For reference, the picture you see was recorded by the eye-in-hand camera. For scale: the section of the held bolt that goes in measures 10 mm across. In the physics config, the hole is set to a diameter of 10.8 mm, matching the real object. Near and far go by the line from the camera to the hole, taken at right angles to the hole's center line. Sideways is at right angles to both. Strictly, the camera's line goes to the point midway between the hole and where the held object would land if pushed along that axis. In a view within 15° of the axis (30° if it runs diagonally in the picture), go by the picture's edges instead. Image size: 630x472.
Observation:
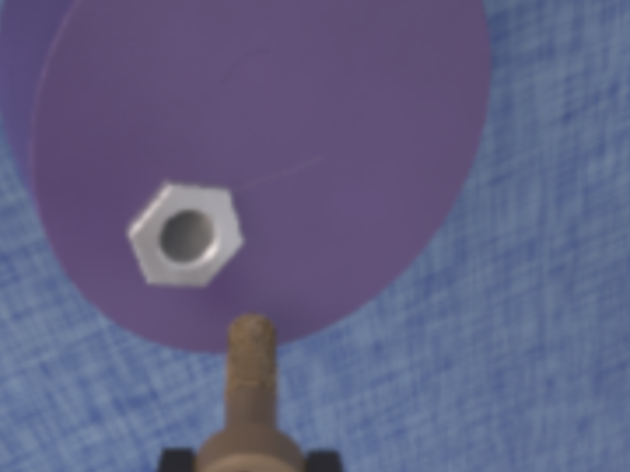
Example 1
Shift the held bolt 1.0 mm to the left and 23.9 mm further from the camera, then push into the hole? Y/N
No. That move goes the wrong way. Tilt the held bolt's tail end 18.2° to the right and 10.0° further from the camera, pivoting on its tip. Shift the held bolt 1.0 mm to the left and 23.9 mm nearer to the camera. Then slide it straight in.
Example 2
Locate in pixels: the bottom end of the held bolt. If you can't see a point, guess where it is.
(252, 333)
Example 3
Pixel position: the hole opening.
(188, 239)
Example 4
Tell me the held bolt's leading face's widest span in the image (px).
48
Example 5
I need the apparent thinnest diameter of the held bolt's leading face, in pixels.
40
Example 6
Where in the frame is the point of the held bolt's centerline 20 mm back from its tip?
(251, 396)
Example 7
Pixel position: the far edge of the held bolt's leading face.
(261, 351)
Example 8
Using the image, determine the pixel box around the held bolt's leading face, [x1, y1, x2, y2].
[228, 312, 276, 352]
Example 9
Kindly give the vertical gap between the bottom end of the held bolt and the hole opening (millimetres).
3.7
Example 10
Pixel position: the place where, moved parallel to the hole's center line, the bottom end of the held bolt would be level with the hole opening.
(246, 322)
